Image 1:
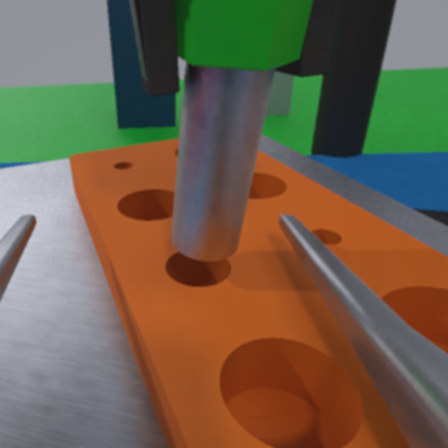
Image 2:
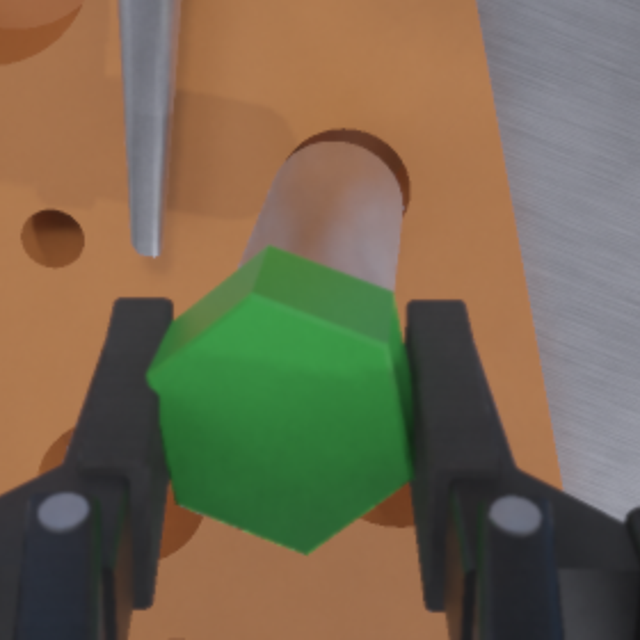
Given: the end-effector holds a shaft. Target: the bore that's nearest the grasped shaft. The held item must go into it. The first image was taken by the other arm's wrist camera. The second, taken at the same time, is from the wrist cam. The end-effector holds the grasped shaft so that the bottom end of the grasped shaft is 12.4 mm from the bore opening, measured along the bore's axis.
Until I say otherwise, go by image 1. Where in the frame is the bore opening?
x=197, y=266
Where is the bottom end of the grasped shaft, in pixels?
x=204, y=239
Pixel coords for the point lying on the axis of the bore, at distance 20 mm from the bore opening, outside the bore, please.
x=198, y=214
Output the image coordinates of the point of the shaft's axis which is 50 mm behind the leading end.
x=228, y=75
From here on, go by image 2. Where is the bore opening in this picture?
x=344, y=190
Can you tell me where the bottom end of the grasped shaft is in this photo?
x=335, y=206
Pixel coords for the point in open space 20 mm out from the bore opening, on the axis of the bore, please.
x=343, y=245
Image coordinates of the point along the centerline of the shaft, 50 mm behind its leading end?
x=299, y=348
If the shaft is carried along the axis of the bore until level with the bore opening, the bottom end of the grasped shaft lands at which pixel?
x=336, y=173
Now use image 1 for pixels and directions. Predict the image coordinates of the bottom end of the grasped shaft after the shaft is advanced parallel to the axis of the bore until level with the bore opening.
x=203, y=271
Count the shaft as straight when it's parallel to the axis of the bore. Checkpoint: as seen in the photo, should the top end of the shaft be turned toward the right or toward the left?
left
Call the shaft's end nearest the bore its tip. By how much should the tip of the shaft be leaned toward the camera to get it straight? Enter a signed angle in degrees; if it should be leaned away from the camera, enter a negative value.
4°
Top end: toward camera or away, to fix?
away
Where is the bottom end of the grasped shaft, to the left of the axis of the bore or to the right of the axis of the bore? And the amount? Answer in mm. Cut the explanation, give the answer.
right, 2.0 mm
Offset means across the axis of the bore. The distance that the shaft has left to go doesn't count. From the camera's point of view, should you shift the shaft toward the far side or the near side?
The far side
